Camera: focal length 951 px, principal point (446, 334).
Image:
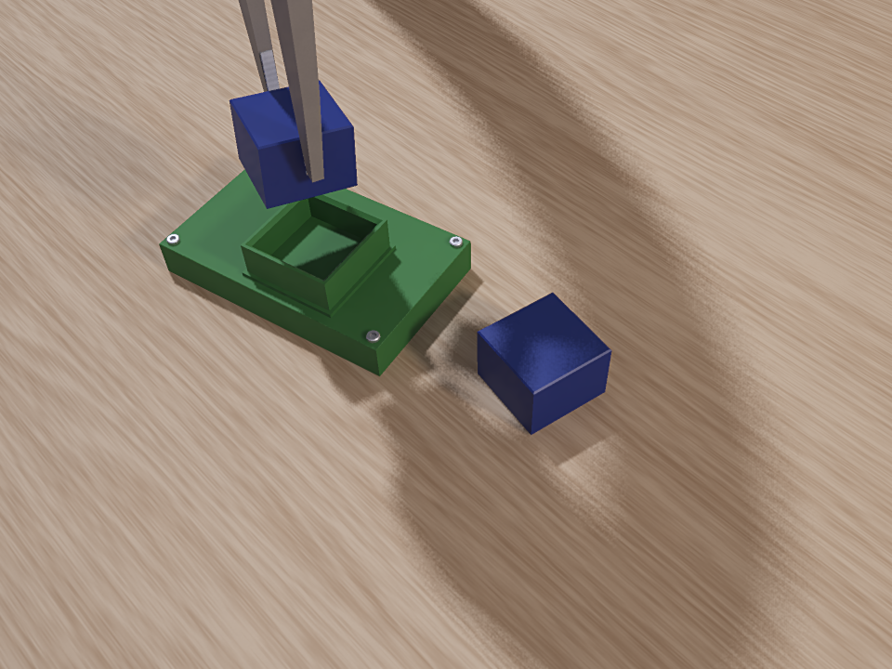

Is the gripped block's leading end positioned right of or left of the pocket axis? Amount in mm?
2.7 mm left
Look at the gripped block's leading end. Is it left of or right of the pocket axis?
Left
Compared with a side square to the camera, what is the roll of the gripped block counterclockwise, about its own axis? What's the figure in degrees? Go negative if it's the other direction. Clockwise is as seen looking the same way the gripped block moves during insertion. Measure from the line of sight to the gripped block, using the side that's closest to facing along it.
15
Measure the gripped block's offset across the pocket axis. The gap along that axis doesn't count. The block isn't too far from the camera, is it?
Yes, it is.
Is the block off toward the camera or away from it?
away
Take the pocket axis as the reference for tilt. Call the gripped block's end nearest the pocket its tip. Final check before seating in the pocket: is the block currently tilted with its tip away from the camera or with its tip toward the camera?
It is tilted with its tip 5° toward the camera.
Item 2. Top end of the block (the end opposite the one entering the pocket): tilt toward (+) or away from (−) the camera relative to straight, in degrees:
-5°
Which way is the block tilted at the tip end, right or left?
Left
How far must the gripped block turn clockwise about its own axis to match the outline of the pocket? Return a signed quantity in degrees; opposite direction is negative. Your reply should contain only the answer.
-32
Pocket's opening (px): (314, 232)
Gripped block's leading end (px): (297, 172)
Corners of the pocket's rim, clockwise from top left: (250, 243), (306, 191), (377, 221), (323, 277)
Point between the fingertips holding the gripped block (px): (295, 143)
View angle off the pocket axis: 47°
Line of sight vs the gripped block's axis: 55°
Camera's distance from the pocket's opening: 47.2 cm
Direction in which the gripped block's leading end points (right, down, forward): [-0.01, 0.71, 0.70]
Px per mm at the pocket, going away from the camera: 1.4
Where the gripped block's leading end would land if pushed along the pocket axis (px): (307, 225)
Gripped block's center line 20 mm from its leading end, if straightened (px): (290, 138)
